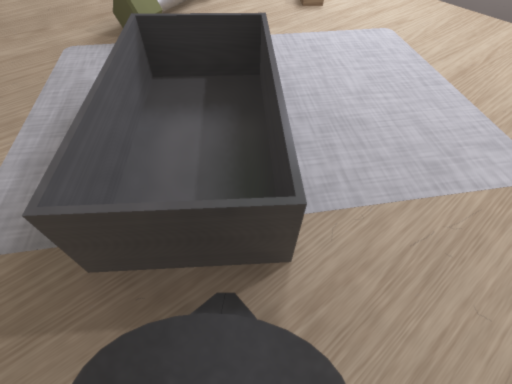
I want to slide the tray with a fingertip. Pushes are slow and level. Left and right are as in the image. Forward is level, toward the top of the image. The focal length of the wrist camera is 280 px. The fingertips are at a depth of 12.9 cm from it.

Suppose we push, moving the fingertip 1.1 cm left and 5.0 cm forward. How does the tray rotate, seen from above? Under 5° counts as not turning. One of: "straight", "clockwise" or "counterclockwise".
straight
